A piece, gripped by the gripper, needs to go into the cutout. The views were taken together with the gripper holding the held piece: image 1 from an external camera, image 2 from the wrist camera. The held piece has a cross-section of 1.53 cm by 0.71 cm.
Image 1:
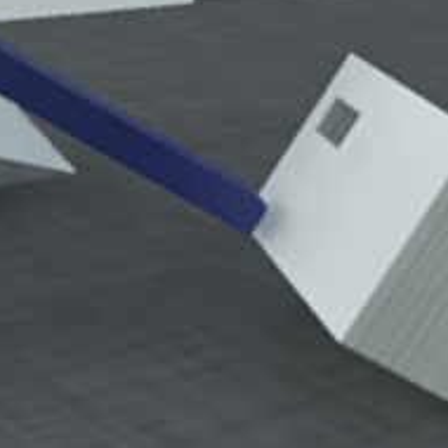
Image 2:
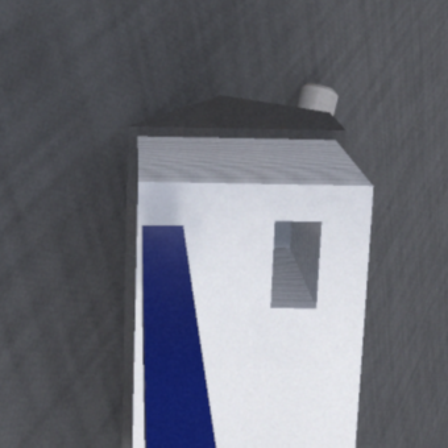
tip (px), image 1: [252, 211]
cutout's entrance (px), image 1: [337, 122]
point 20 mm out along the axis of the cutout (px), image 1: [253, 68]
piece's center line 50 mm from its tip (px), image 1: [21, 79]
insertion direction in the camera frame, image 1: [0.73, 0.46, 0.51]
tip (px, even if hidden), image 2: [162, 265]
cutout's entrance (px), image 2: [295, 265]
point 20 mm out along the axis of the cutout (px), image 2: [317, 315]
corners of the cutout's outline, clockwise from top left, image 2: [274, 220], [322, 221], [316, 309], [270, 308]
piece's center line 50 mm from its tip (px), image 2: [174, 430]
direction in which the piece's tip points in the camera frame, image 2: [0.00, -0.19, 0.98]
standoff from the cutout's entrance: 4.2 mm
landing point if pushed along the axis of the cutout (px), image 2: [161, 255]
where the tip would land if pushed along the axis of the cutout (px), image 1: [269, 221]
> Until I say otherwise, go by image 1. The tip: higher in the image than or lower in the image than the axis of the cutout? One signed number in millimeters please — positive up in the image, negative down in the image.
-23.8
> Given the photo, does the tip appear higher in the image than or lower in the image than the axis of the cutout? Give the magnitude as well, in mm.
lower, 23.8 mm
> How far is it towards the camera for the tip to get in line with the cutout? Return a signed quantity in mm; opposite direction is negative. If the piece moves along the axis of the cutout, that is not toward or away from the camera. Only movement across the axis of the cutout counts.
3.3
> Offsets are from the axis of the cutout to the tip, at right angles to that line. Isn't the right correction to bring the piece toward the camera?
Yes
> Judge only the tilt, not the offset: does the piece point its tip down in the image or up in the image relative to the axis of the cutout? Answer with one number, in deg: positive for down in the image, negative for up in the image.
0.0
